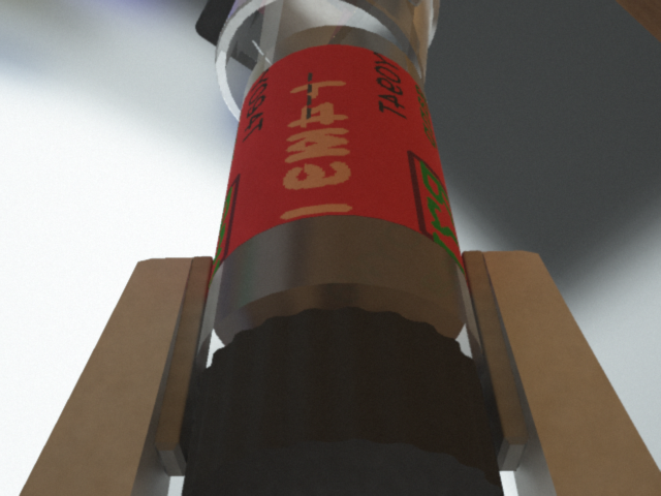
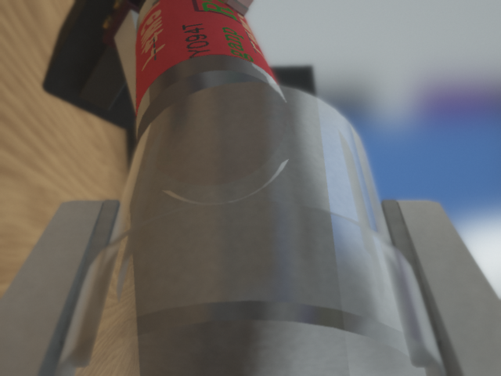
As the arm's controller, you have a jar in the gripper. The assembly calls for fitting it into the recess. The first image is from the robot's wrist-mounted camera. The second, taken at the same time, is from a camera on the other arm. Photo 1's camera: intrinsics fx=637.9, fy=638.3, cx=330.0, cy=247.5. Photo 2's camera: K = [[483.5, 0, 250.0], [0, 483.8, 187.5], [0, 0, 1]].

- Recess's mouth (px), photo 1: (317, 84)
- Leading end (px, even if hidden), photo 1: (334, 105)
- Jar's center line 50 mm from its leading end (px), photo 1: (339, 367)
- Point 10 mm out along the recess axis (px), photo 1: (307, 121)
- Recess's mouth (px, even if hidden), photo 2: (250, 182)
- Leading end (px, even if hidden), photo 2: (219, 150)
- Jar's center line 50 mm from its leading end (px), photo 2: (193, 38)
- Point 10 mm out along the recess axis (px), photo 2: (250, 144)
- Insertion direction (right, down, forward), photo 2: [0.00, 0.68, -0.74]
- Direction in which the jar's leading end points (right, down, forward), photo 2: [0.18, 0.62, -0.76]
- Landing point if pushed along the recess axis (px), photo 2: (216, 189)
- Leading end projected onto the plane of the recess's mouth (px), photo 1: (342, 69)
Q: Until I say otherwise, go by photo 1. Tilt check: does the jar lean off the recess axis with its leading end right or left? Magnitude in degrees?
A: Left, 7°
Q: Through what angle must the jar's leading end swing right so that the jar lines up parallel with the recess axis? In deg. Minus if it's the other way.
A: 7
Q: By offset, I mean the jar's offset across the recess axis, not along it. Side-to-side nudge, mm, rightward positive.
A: -3 mm
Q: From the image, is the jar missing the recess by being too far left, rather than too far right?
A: No
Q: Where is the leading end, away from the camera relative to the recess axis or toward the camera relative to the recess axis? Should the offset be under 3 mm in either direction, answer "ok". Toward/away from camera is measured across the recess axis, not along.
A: Toward
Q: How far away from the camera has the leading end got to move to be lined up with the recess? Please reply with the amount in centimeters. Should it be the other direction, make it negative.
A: 0.4
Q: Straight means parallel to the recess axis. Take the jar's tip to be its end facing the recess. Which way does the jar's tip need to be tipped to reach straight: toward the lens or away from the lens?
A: Toward the lens, by 8°.
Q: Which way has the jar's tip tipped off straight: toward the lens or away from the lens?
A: Away from the lens, by 8°.
